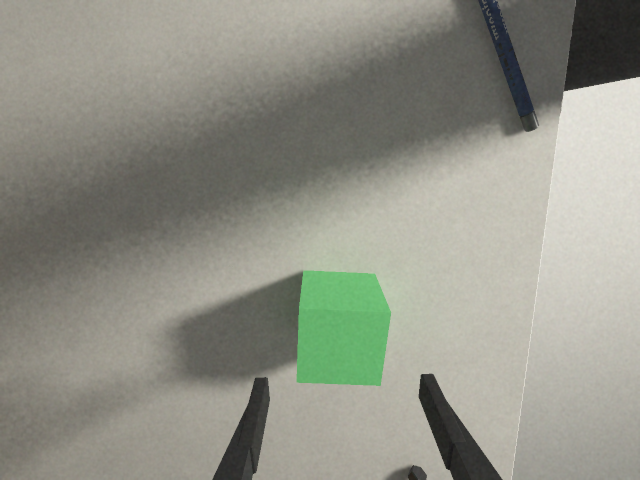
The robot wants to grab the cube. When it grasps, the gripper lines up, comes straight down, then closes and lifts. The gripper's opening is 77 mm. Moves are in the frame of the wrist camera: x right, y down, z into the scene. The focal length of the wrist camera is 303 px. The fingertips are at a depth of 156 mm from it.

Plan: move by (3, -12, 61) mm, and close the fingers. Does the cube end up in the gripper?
Yes.

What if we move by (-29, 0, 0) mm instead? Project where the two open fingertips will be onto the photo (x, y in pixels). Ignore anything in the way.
(212, 388) and (362, 385)

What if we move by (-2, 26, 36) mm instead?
(275, 401) and (397, 399)
